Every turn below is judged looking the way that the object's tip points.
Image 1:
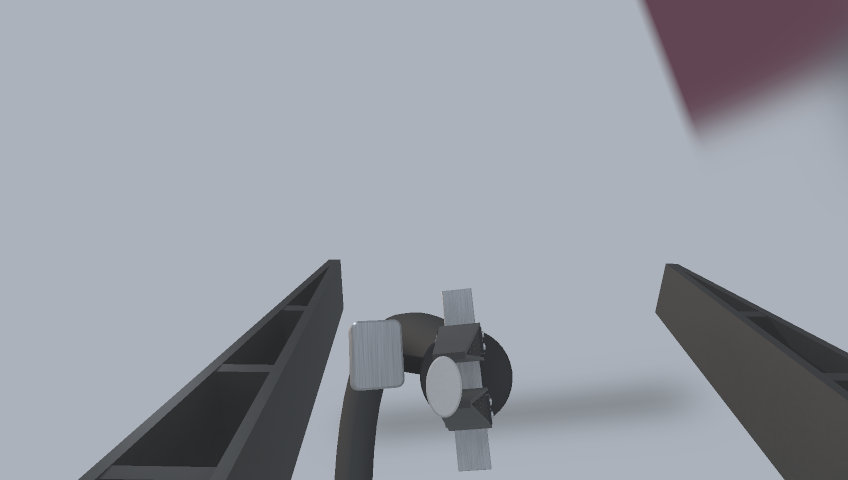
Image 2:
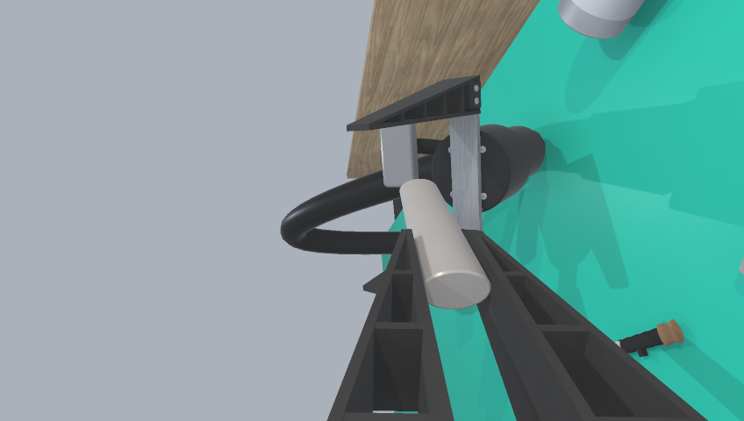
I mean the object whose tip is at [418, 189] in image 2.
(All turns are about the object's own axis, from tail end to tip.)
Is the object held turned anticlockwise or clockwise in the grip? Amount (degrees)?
Anticlockwise, 4°
